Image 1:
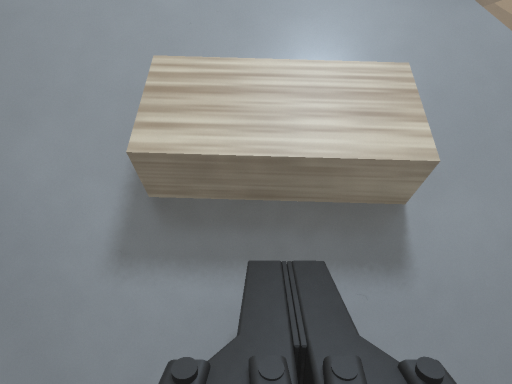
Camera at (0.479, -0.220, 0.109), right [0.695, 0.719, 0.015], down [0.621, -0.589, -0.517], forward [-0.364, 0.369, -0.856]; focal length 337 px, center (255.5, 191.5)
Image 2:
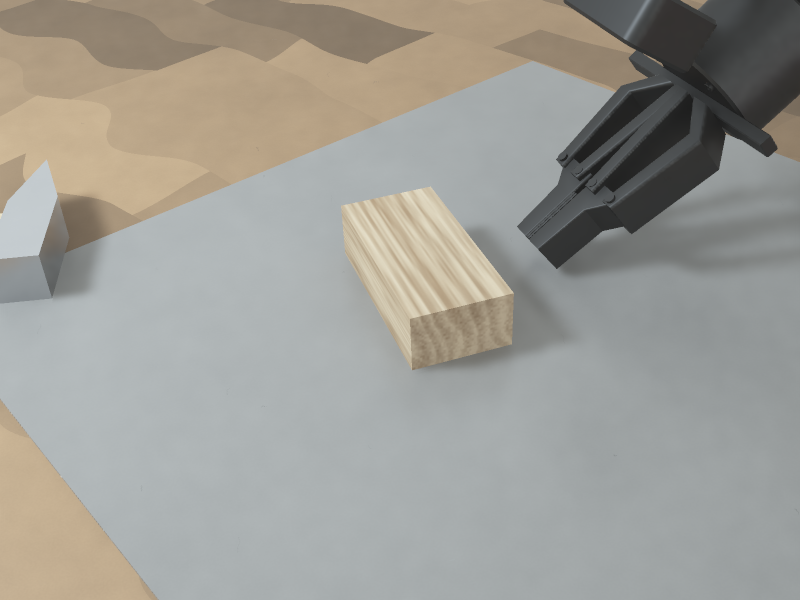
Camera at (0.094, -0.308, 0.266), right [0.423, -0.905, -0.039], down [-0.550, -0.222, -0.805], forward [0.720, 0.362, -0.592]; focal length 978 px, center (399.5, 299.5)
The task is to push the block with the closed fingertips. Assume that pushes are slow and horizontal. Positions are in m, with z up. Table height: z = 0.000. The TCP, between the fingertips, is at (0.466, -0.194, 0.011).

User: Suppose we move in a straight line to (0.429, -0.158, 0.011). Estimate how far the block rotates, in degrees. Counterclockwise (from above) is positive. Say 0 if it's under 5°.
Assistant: 0

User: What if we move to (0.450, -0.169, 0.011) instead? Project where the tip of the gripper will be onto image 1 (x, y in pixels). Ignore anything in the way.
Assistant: (301, 201)
